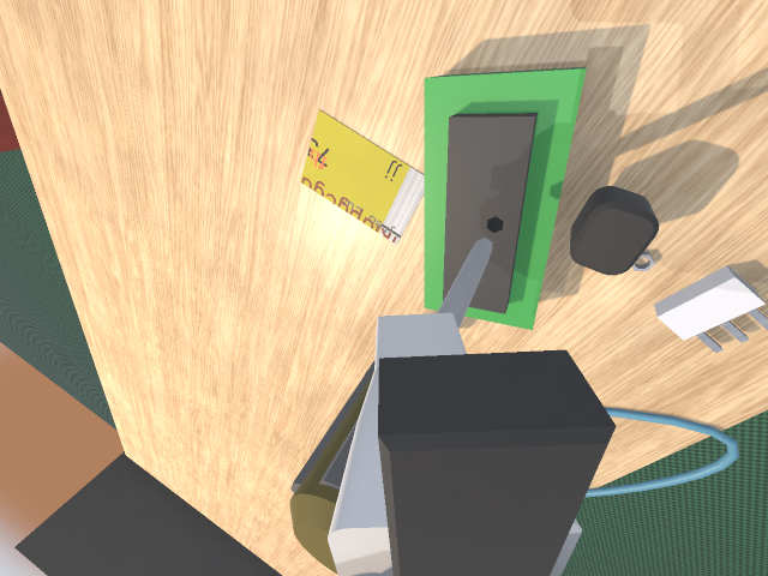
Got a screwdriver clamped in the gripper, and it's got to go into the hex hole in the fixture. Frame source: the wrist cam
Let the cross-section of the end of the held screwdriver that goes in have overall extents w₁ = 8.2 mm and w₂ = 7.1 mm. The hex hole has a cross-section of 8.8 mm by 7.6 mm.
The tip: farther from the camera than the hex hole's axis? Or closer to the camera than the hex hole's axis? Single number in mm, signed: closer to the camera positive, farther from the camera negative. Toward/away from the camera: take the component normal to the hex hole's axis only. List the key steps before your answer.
Tip at (484, 245), hex hole at (494, 224)
Gap along the axis ≈ 25.6 mm
Pushed straight in, it lands at (494, 224)
Its miss has a component of 0.1 px closer to the camera
Scale that way ≈ 1.95 px/mm
Offset = 0.1 / 1.95 = 0.1 mm
Answer: +0.1

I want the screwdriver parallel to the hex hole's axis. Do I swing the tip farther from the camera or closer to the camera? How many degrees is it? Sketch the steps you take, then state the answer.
Tip at (484, 245)
50 mm back along its center line: (454, 308)
If it were straight, that would be at (453, 307)
The difference has a component of 0.0 px farther from the camera
At about 2.41 px/mm, that's 0.0 / 2.41 = 0.0 mm
Its tail end leans asin(0.0 / 50) = 0° that way
Answer: 0°

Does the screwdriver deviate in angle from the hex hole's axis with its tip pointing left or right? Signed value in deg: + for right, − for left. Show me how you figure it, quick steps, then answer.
Tip at (484, 245)
50 mm back along its center line: (454, 308)
If it were straight, that would be at (453, 307)
The difference has a component of 0.5 px right
At about 3.09 px/mm, that's 0.5 / 3.09 = 0.2 mm
Its tail end leans asin(0.2 / 50) = 0° that way
Answer: 0

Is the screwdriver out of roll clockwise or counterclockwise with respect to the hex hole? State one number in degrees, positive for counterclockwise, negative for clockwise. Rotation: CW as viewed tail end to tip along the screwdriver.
0
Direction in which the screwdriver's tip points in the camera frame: [0.42, -0.50, 0.76]
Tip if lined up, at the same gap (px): (484, 246)
